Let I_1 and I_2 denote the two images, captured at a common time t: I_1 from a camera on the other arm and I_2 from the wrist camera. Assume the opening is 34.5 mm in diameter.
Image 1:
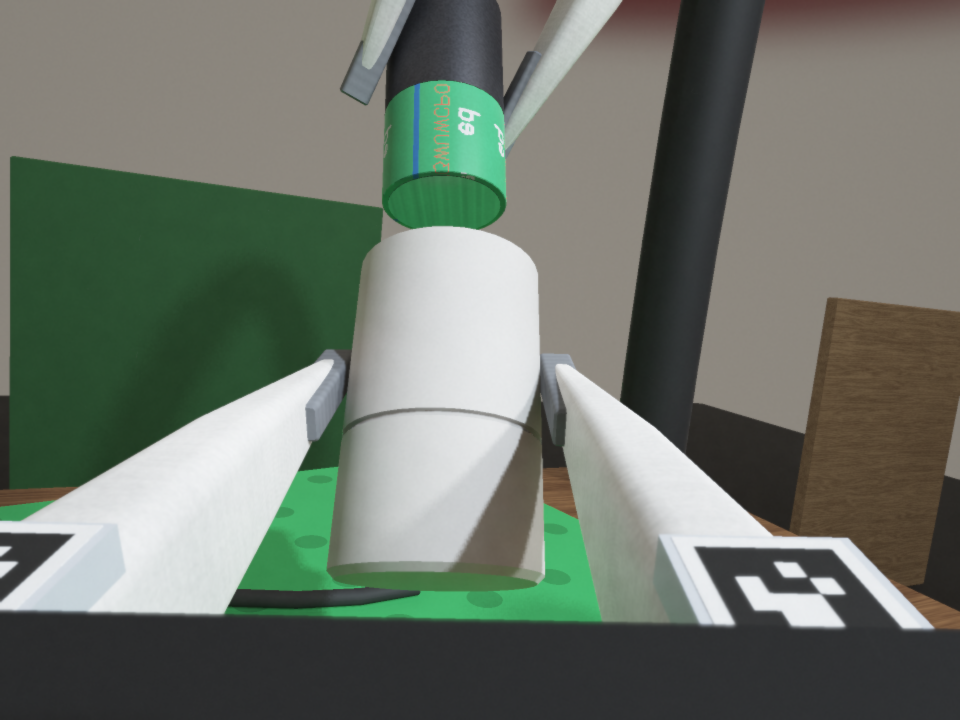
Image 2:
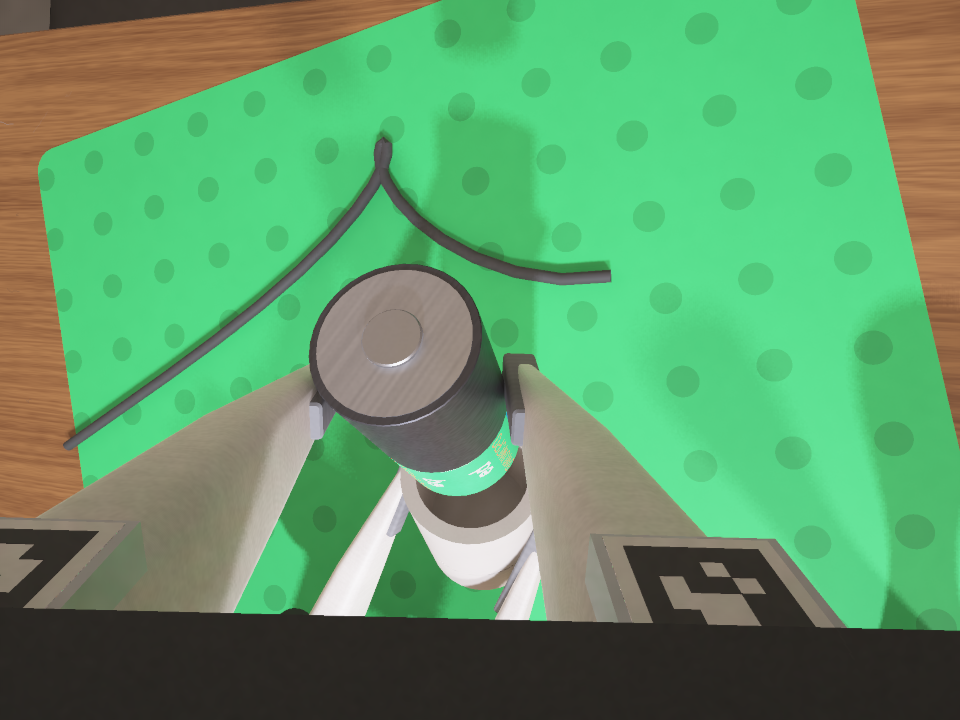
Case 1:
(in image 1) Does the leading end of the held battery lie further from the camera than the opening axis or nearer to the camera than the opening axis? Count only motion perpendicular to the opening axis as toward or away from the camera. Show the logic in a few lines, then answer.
Image 1: tip at (444, 206), opening at (450, 280)
Image 2: tip at (459, 435), opening at (472, 471)
Let g be the gap along the axis, d the offset away from image 1's camera, and s the offset to the right in image 1
s ≈ -2.4 mm
In image 1 it looks 19.3 mm out along the axis: 0.85 g - 0.53 d = 19.3
In image 2 it looks 10.0 mm out along the axis: 0.35 g + 0.71 d - 0.61 s = 10.0
Solving: g = 23.1 mm, d = 0.6 mm
Final answer: further
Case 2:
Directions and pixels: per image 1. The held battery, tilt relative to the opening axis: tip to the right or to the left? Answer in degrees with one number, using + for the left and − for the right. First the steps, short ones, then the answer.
Tip at (444, 206)
50 mm back along its center line: (445, 51)
If it were straight, that would be at (451, 72)
The difference has a component of 7.3 px to the left
At about 3.41 px/mm, that's 7.3 / 3.41 = 2.1 mm
Its rear end leans asin(2.1 / 50) = 2° that way, so its tip points to the right
Final answer: -2
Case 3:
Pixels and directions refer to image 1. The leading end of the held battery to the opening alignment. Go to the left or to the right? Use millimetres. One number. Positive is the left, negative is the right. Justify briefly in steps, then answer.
Tip at (444, 206), opening at (450, 280)
Gap along the axis ≈ 23.1 mm
Pushed straight in, it lands at (440, 281)
Its miss has a component of 9.5 px to the left
Scale that way ≈ 4.01 px/mm
Offset = 9.5 / 4.01 = 2.4 mm
Final answer: -2.4
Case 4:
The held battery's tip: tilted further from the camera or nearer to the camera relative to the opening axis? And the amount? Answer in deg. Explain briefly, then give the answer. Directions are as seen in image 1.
Tip at (444, 206)
50 mm back along its center line: (445, 51)
If it were straight, that would be at (451, 72)
The difference has a component of 22.6 px nearer to the camera
At about 2.9 px/mm, that's 22.6 / 2.9 = 7.8 mm
Its rear end leans asin(7.8 / 50) = 9° that way, so its tip points further from the camera
Final answer: further, 9°
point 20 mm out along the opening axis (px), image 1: (453, 215)
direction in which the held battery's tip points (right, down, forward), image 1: [0.01, 0.96, -0.27]
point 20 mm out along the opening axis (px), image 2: (467, 445)
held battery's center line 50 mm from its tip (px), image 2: (409, 363)
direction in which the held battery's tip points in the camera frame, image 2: [0.17, 0.40, 0.90]
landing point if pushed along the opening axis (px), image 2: (466, 465)
